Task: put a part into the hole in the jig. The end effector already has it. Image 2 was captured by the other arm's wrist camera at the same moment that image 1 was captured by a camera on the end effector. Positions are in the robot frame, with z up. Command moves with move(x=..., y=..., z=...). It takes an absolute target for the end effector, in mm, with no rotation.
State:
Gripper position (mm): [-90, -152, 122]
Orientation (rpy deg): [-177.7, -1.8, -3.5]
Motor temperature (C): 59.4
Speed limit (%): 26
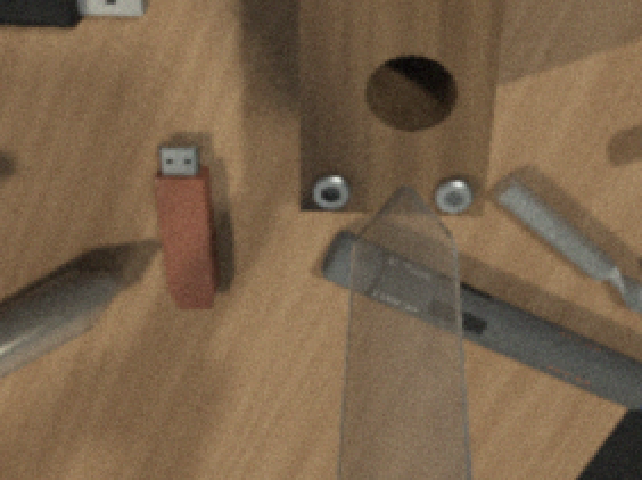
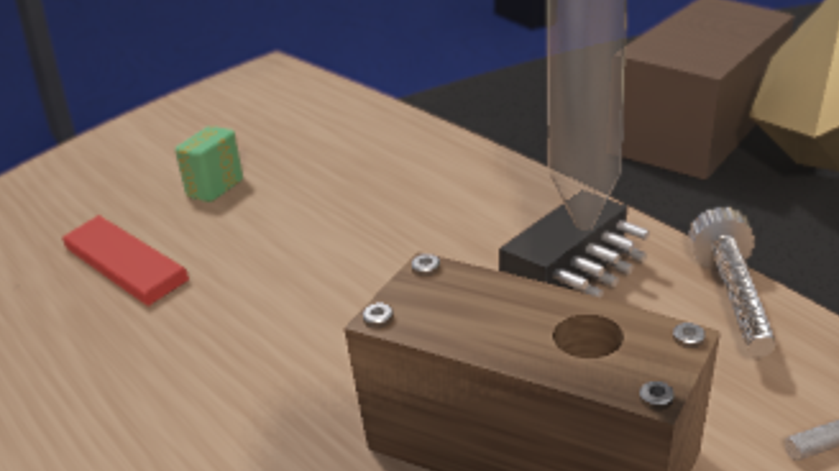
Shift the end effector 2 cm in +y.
move(x=-90, y=-132, z=122)
